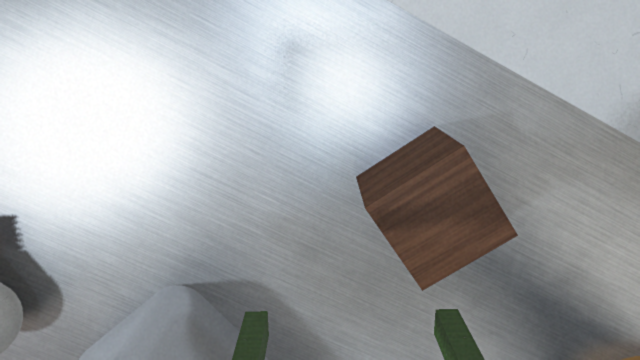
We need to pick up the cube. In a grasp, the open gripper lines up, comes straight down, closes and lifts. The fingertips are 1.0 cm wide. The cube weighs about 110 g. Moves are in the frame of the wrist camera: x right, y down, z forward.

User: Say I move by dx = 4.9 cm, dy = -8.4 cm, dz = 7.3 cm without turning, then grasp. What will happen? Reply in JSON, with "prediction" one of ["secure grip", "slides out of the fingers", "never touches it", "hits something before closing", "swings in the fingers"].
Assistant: {"prediction": "never touches it"}

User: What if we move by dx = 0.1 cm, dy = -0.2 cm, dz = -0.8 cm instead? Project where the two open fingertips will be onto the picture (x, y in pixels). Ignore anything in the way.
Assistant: (269, 324) and (444, 322)

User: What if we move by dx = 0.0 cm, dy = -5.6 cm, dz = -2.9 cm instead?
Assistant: (256, 158) and (459, 156)

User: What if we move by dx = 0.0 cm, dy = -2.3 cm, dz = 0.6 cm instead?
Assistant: (270, 253) and (429, 251)

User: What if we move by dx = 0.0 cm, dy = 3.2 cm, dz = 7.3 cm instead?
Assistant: (285, 336) and (397, 335)

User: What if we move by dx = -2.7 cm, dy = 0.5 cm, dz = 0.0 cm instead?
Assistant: (191, 335) and (355, 333)

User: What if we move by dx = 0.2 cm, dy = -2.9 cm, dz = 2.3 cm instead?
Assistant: (279, 232) and (423, 230)
